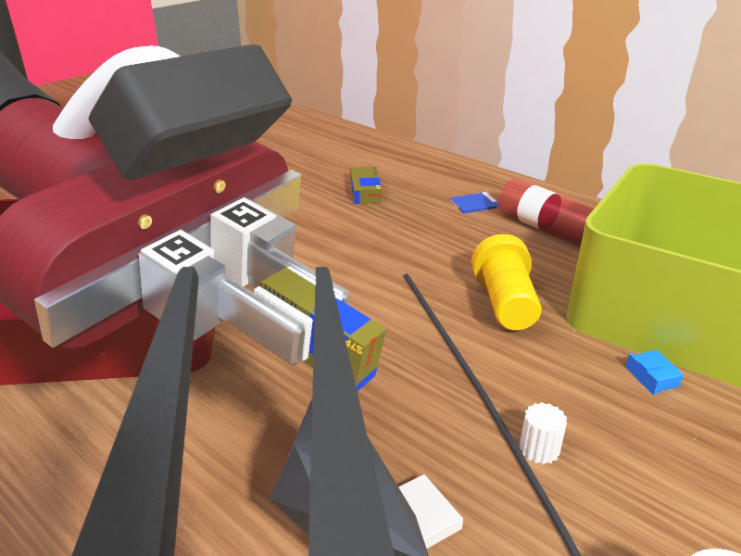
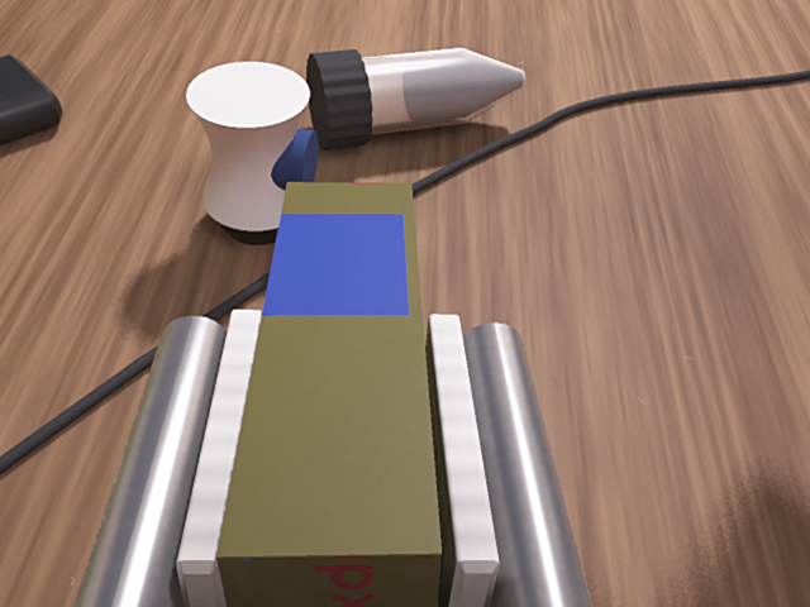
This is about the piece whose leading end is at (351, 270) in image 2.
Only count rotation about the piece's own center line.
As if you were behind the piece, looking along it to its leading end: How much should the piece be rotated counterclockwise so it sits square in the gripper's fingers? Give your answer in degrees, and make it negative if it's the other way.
-3
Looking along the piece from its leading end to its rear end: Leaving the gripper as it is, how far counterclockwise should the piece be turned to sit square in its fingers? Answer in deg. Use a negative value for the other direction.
3
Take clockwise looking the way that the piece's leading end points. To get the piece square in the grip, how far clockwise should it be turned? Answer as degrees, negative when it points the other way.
3
